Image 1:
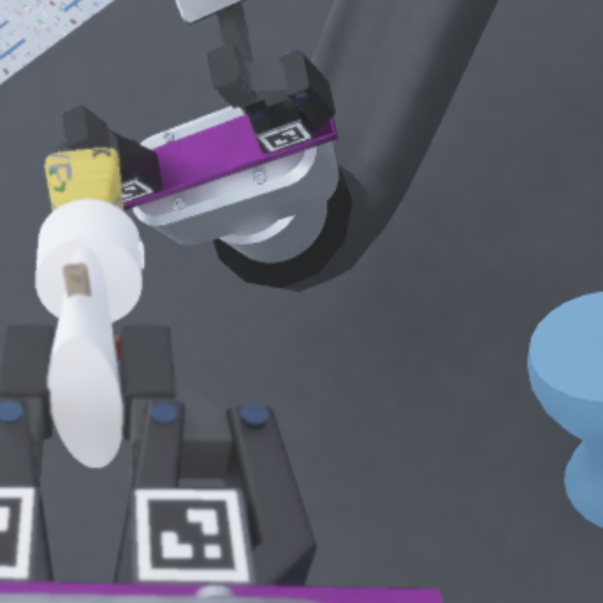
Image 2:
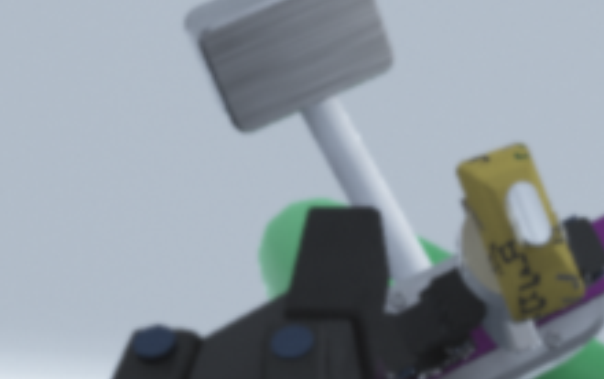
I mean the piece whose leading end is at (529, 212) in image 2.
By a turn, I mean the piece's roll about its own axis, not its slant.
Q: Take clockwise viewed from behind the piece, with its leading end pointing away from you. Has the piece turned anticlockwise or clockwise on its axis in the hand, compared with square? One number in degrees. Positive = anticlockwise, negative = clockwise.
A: 7

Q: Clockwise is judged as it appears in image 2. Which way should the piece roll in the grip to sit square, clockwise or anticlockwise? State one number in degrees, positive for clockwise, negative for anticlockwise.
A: -7

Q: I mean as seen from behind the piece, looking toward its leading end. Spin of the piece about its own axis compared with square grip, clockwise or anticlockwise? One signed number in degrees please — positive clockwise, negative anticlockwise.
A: -7

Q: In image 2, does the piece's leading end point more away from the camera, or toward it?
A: Toward
